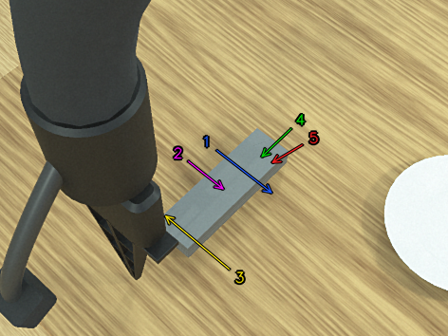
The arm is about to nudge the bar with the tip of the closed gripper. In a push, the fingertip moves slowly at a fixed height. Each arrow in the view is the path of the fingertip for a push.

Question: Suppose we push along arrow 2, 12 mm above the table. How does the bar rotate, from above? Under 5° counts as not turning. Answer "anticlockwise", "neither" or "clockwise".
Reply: neither
